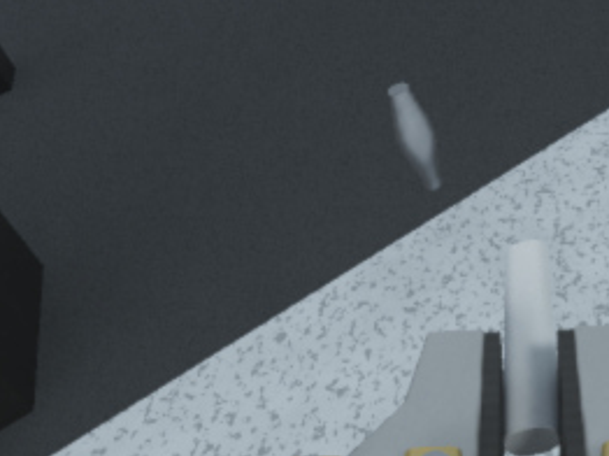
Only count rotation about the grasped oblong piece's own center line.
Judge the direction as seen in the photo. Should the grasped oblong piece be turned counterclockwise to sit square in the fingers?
no
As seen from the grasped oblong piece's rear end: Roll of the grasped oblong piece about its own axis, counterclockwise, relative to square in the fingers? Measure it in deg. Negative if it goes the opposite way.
+19
